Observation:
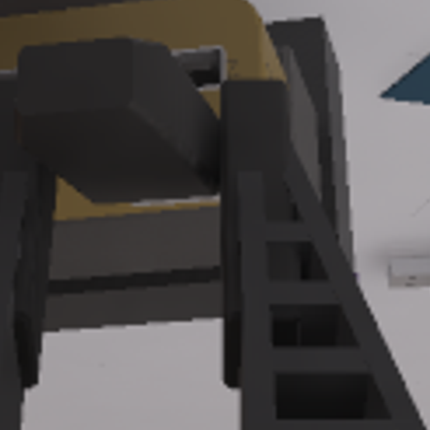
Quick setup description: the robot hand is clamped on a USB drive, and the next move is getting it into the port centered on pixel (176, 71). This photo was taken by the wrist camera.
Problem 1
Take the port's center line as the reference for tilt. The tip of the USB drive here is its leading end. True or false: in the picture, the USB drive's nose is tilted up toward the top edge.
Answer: True
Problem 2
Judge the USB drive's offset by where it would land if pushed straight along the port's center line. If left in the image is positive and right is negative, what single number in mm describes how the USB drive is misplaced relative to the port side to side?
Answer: -2.6 mm
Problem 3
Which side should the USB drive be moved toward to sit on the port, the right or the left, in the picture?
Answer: left
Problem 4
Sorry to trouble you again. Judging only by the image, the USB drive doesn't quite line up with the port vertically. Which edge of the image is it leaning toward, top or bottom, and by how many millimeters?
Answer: Bottom, 19.1 mm
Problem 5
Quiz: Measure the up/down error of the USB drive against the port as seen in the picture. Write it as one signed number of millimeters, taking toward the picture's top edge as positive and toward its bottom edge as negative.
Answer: -19.1 mm
